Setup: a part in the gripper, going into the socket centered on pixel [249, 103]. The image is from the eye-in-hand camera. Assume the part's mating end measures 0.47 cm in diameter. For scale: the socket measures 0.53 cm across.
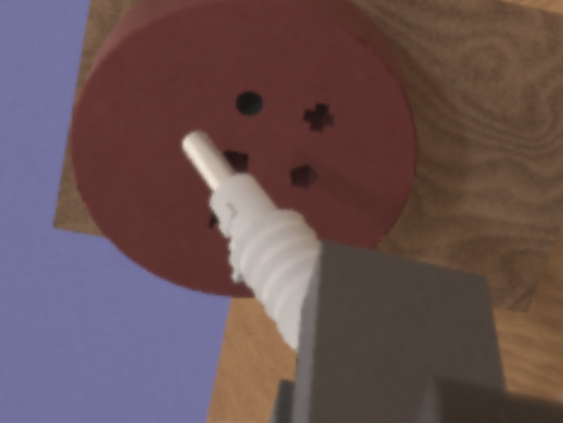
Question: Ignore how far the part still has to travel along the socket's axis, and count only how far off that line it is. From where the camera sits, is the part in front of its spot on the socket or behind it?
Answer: in front

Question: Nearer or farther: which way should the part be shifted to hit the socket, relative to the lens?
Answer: Farther

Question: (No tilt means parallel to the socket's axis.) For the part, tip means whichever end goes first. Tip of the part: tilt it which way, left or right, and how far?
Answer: 31.5° to the right

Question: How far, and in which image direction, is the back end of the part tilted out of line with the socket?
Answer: 31.5° to the right

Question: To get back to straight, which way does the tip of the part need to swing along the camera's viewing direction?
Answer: Away from the camera

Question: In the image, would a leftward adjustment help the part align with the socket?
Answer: No

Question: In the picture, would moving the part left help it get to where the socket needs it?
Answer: No
